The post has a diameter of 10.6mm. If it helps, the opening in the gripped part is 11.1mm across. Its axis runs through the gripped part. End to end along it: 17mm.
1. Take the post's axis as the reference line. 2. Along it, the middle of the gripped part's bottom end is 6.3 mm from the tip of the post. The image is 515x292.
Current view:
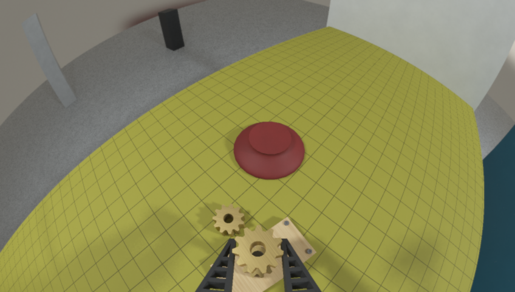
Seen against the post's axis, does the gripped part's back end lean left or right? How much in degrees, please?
Left, 2°

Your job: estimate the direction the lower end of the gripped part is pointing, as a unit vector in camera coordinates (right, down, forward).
[0.03, 0.61, 0.79]

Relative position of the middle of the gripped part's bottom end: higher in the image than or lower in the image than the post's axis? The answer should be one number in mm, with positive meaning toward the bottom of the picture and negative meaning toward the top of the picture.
-3.1

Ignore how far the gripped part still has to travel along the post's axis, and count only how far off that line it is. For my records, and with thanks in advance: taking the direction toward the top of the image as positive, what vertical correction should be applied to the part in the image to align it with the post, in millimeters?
-3.1 mm

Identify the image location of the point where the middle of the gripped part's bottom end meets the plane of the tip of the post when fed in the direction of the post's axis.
[258, 253]

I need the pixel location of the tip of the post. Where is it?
[257, 257]

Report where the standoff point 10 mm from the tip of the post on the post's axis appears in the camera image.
[257, 255]

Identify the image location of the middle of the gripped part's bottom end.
[258, 252]

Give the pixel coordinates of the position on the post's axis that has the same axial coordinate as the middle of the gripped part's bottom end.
[257, 256]
